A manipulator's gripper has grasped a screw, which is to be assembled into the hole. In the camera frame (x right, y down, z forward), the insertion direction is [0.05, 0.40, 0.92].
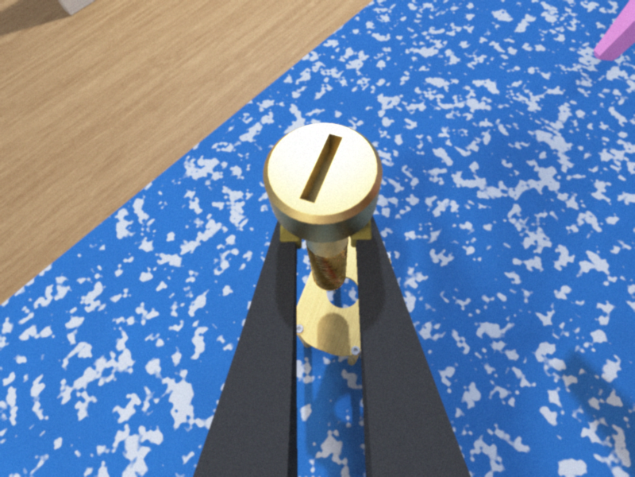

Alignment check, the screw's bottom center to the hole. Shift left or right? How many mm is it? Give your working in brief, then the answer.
Bottom at (329, 275), hole at (342, 291)
Gap along the axis ≈ 19.0 mm
Pushed straight in, it lands at (330, 286)
Its miss has a component of 12.7 px left
Scale that way ≈ 1.94 px/mm
Offset = 12.7 / 1.94 = 6.5 mm
Answer: 6.5 mm right
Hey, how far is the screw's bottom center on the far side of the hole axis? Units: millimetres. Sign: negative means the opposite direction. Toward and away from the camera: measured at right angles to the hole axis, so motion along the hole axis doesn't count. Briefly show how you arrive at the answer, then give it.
Bottom at (329, 275), hole at (342, 291)
Gap along the axis ≈ 19.0 mm
Pushed straight in, it lands at (330, 286)
Its miss has a component of 5.4 px to the far side
Scale that way ≈ 1.88 px/mm
Offset = 5.4 / 1.88 = 2.9 mm
Answer: 2.9
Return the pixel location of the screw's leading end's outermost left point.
(314, 275)
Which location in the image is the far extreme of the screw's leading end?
(329, 260)
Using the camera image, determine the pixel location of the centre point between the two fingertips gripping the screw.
(325, 193)
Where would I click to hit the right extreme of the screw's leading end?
(344, 275)
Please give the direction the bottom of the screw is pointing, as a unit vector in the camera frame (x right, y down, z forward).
[0.05, 0.40, 0.92]
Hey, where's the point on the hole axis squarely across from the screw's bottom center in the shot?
(343, 281)
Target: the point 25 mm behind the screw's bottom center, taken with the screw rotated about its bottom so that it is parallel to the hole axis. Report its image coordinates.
(328, 256)
